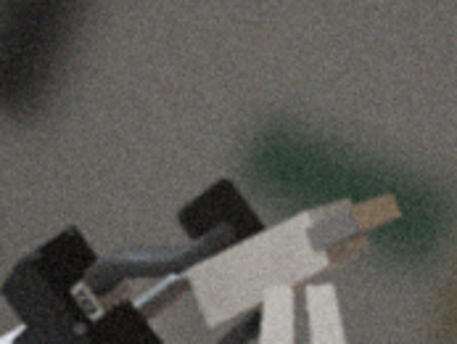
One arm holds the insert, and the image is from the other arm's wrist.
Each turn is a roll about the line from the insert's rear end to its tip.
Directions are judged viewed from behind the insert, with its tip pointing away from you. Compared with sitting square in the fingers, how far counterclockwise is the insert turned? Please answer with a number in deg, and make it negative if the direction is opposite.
19
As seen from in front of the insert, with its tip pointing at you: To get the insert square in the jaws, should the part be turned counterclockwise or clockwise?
counterclockwise
